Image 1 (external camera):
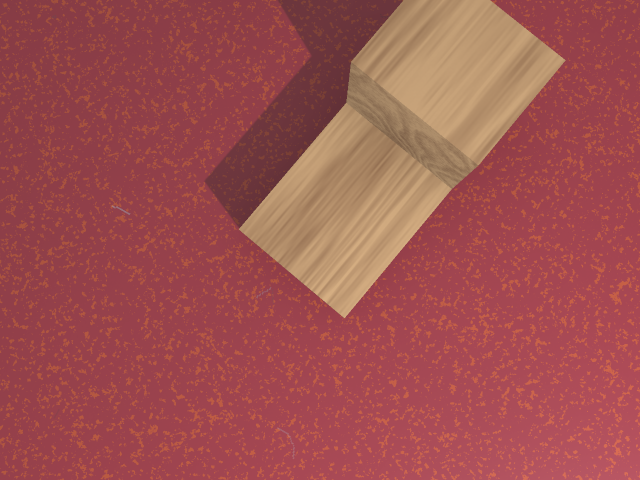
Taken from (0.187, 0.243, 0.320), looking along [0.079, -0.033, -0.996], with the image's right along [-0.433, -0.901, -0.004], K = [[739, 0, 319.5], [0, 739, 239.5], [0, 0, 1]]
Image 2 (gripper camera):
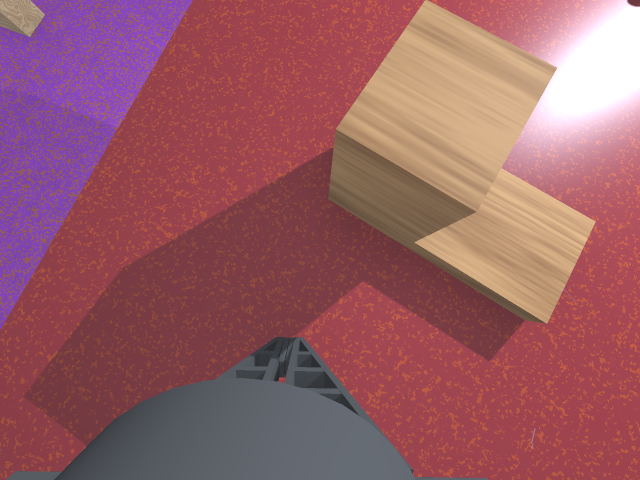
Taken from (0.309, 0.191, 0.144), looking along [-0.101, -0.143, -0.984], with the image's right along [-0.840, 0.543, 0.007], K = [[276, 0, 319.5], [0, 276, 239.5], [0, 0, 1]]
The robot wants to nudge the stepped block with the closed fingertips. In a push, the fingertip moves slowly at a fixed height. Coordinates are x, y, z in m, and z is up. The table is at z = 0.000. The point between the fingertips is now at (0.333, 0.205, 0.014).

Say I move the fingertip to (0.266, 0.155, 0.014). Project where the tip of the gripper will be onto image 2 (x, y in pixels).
(351, 179)

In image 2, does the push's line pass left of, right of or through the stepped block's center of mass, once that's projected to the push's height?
Left of it

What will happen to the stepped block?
It slides, and turns clockwise by about 10° (seen from above).

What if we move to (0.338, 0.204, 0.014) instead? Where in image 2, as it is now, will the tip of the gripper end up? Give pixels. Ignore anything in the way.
(278, 349)
